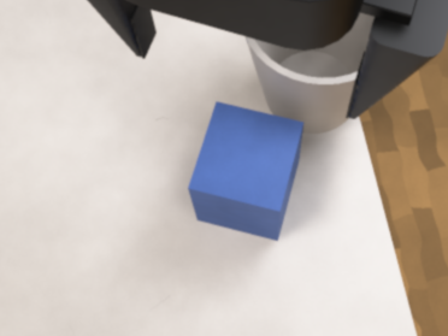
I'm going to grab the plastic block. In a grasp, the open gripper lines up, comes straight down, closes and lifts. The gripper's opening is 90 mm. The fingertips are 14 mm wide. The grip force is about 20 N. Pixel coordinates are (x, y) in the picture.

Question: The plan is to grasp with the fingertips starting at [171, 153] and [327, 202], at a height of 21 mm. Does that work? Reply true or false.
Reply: true
